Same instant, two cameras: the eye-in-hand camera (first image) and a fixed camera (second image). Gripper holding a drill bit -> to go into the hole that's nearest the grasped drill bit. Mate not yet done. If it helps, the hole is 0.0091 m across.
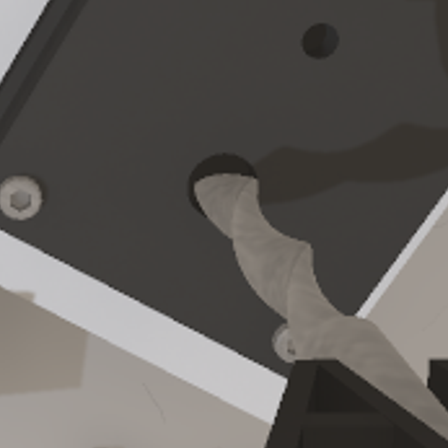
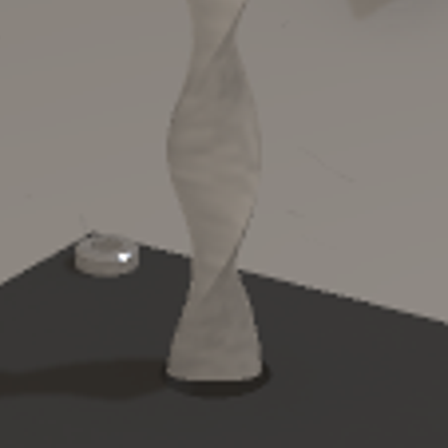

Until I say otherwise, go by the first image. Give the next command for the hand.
It's lined up and straight, so push it straight in.
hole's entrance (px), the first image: [222, 186]
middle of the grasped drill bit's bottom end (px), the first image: [223, 186]
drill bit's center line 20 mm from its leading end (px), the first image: [272, 253]
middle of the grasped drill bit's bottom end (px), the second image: [214, 372]
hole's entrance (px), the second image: [215, 373]
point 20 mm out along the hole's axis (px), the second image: [214, 142]
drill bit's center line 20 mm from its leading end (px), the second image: [213, 141]
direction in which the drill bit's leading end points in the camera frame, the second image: [0.00, 0.96, 0.29]
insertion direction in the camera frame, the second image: [0.00, 0.96, 0.29]
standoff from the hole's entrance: 0.2 mm
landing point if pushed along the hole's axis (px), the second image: [214, 374]
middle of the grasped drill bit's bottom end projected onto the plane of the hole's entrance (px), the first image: [223, 186]
